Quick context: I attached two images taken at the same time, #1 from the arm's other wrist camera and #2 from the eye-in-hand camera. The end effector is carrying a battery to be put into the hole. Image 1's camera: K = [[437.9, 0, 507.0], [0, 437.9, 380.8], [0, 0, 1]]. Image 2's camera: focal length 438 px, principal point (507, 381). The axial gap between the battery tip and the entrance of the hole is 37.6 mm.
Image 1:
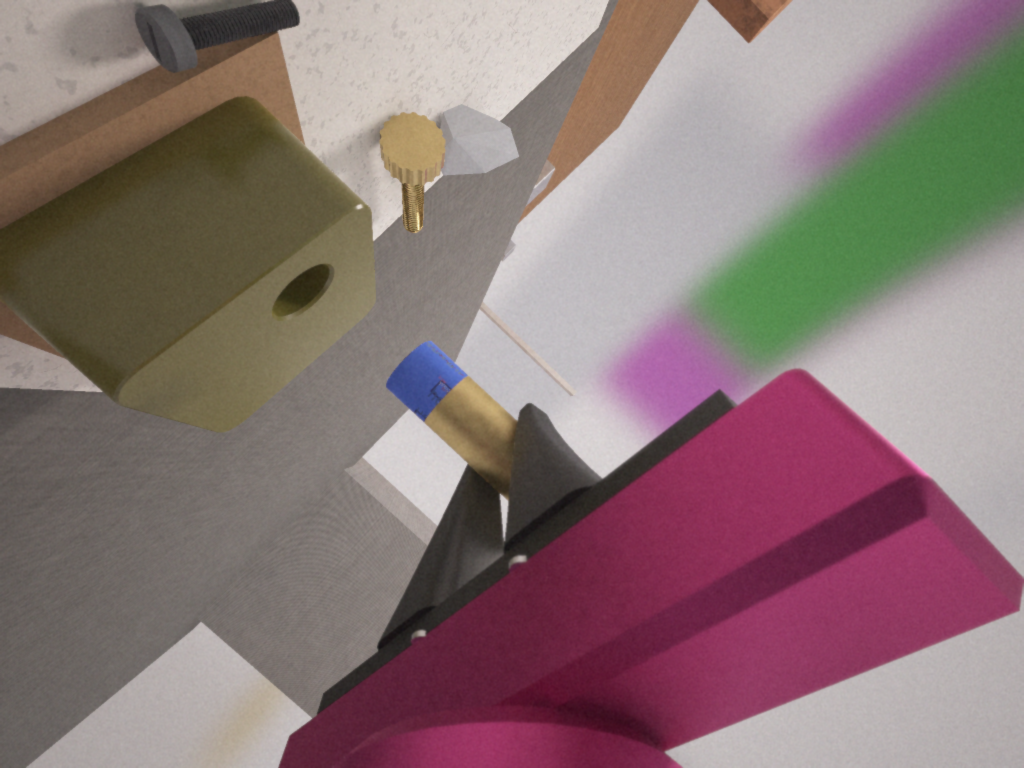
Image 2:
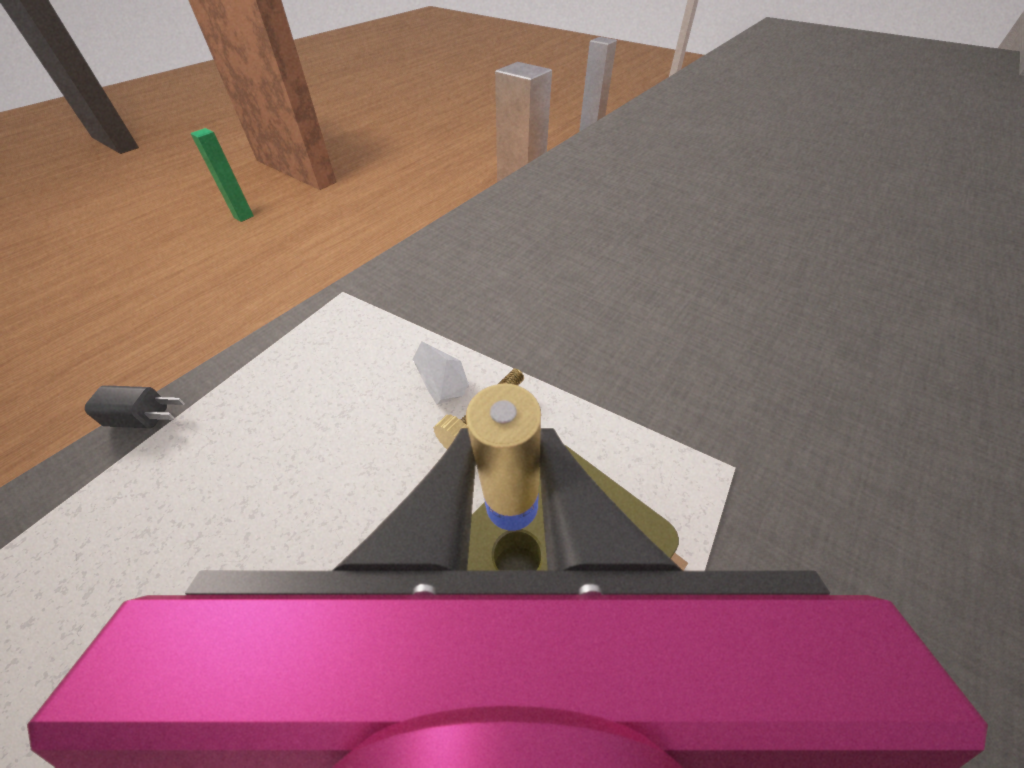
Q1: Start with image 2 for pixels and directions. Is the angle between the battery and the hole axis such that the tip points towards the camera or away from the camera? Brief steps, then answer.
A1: If it were straight, the battery would be seen about 24° from end-on
It's seen about 21° from end-on
Its rear end leans 24 - 21 = 3° towards the camera, so its tip points away from the camera
Answer: Away
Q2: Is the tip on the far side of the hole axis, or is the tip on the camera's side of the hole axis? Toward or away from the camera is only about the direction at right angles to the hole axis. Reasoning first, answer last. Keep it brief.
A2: Image 2: tip at (512, 504), hole at (517, 554)
Image 1: tip at (408, 363), hole at (304, 292)
Let g be the gap along the axis, d the offset away from image 2's camera, and s the offset to the right in image 2
s ≈ -3.1 mm
In image 2 it looks 18.5 mm out along the axis: 0.32 g + 0.95 d + 0.02 s = 18.5
In image 1 it looks 36.5 mm out along the axis: 0.93 g + 0.33 d + 0.19 s = 36.5
Solving: g = 37.4 mm, d = 6.9 mm
Answer: Far side
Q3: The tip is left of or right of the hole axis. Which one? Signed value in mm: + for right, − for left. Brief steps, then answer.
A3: Tip at (512, 504), hole at (517, 554)
Gap along the axis ≈ 37.6 mm
Pushed straight in, it lands at (511, 538)
Its miss has a component of 6.6 px left
Scale that way ≈ 2.14 px/mm
Offset = 6.6 / 2.14 = 3.1 mm
Answer: -3.1
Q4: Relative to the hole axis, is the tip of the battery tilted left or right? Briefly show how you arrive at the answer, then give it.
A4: Tip at (512, 504)
50 mm back along its center line: (506, 447)
If it were straight, that would be at (513, 438)
The difference has a component of 6.4 px left
At about 3.16 px/mm, that's 6.4 / 3.16 = 2.0 mm
Its rear end leans asin(2.0 / 50) = 2° that way, so its tip points right
Answer: Right
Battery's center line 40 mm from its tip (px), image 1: (498, 447)
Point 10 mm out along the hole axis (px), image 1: (328, 315)
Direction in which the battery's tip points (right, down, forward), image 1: [-0.73, -0.68, 0.03]
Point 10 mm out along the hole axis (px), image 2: (517, 546)
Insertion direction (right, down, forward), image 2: [0.00, 0.64, 0.77]
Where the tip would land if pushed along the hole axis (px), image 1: (323, 283)
